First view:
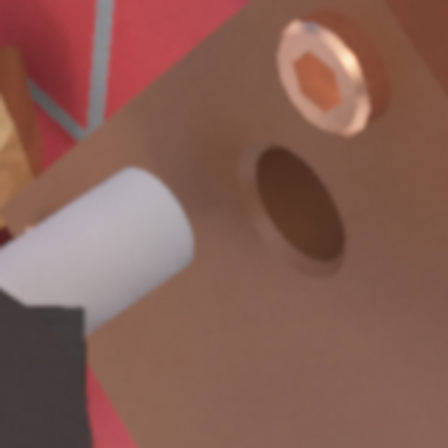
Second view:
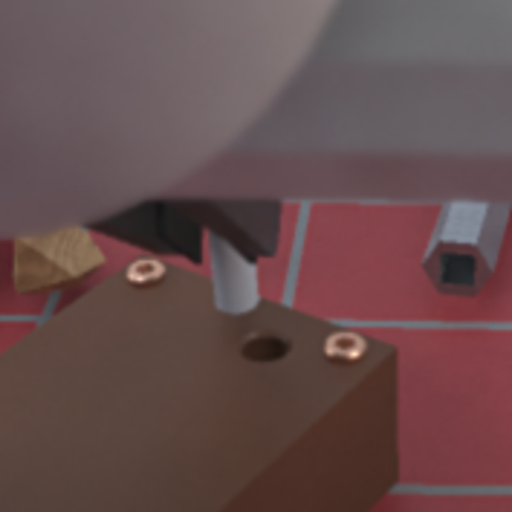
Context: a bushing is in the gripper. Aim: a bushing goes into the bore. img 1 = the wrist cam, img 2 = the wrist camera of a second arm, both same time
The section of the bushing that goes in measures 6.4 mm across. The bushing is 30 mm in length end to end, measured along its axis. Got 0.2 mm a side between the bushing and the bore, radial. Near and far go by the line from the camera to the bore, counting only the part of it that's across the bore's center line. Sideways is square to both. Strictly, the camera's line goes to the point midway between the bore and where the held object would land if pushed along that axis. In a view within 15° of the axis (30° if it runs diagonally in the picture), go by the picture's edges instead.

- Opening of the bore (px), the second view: (264, 345)
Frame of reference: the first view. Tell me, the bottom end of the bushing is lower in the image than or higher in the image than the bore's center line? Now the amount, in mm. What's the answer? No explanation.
3.5 mm higher
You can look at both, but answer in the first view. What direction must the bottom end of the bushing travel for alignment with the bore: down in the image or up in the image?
Down
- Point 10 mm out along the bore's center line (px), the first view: (150, 296)
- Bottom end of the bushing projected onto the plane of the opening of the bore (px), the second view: (238, 318)
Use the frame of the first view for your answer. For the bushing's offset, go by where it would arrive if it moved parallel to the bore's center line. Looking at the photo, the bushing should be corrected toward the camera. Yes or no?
Yes
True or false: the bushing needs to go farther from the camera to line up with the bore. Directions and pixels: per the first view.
False
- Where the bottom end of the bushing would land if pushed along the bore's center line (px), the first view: (197, 192)
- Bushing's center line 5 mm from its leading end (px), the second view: (234, 273)
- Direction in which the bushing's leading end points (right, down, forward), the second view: [-0.02, 0.79, 0.62]
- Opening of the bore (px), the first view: (290, 209)
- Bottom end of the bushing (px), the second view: (237, 300)
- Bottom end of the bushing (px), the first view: (154, 218)
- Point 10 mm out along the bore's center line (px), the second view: (260, 288)
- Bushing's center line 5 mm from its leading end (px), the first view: (89, 261)
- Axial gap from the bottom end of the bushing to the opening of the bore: 3.3 mm
